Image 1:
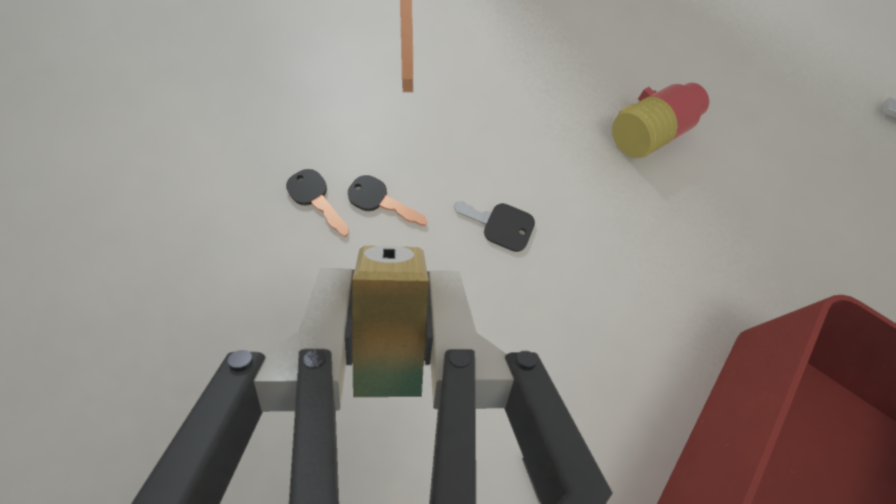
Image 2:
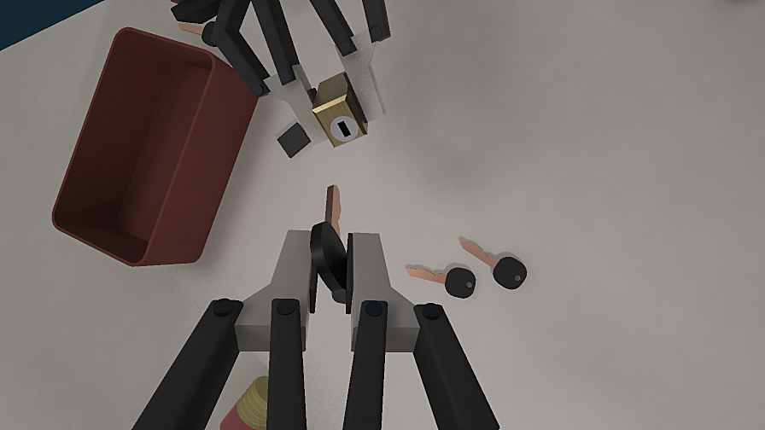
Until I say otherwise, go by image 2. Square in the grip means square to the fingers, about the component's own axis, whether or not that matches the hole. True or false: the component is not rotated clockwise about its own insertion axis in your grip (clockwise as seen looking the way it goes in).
True
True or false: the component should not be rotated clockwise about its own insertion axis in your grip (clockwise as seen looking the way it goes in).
False
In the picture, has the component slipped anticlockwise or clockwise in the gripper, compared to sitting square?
anticlockwise
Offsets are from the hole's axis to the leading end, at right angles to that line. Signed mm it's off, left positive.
0.7 mm
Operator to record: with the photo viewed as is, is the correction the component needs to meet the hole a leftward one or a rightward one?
Rightward
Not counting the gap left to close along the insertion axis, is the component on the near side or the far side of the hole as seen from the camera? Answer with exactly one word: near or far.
far
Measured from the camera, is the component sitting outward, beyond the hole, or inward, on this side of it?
Outward
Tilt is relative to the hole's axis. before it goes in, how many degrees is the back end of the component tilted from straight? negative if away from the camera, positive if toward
+2°
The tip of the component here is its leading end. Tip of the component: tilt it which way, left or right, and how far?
3° to the right
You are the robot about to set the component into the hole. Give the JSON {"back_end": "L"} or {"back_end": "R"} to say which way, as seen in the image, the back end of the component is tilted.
{"back_end": "R"}
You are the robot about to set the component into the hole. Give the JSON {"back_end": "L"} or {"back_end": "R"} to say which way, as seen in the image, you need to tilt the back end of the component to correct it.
{"back_end": "L"}
